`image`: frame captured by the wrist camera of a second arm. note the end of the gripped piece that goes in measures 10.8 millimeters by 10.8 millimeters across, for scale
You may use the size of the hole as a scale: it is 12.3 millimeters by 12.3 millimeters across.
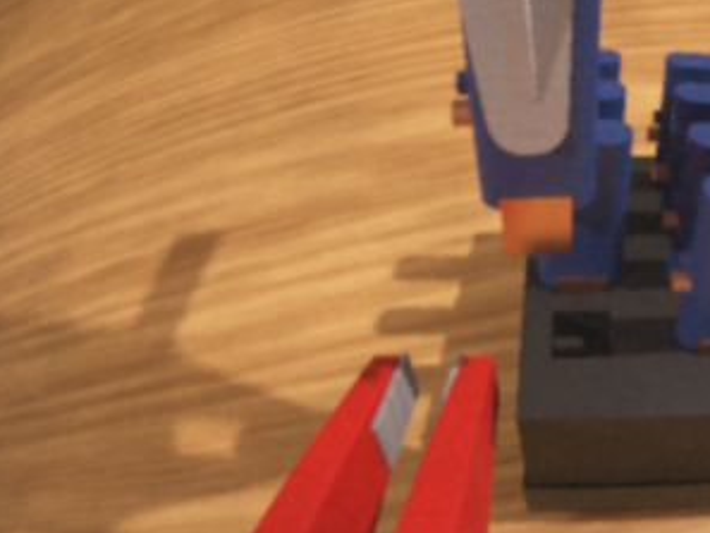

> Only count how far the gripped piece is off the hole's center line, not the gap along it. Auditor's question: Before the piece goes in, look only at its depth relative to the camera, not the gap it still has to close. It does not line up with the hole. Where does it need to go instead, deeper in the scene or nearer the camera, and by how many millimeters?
Nearer the camera, 1.3 mm

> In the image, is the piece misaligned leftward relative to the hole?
Yes

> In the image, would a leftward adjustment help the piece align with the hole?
No
